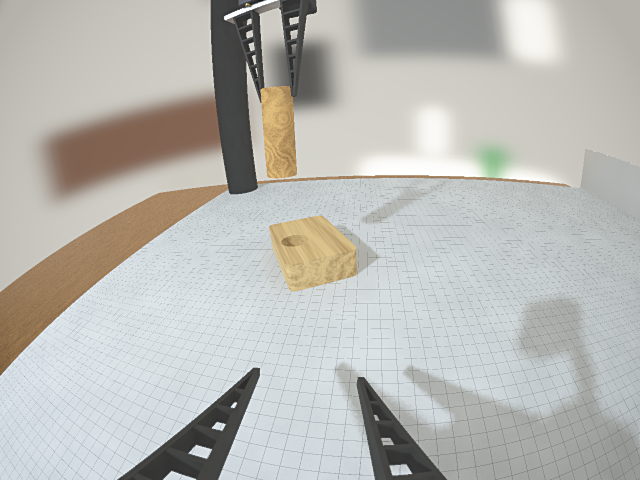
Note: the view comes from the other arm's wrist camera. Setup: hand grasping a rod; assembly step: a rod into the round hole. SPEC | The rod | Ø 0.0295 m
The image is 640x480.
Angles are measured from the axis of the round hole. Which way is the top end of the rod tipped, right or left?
It's tipped right.
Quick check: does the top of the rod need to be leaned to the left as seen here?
Yes.
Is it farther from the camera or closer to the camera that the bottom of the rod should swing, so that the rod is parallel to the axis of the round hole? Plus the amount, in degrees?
1° closer
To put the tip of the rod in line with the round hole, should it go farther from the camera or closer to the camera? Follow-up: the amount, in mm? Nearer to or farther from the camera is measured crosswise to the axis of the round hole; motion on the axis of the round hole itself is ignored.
Unclear from this view: probably between 5.0 mm farther and 17.0 mm farther. A closer look or another angle would help.
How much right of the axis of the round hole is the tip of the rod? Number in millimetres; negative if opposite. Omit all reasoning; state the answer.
-4.0
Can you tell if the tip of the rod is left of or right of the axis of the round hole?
Left
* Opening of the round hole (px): (294, 240)
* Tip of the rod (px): (282, 174)
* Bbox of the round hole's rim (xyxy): [281, 234, 307, 246]
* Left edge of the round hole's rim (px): (281, 242)
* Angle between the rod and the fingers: 5°
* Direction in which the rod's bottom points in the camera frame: [0.04, 0.89, 0.45]
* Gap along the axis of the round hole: 75.3 mm
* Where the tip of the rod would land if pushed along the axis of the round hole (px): (291, 243)
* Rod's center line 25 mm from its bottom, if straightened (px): (279, 149)
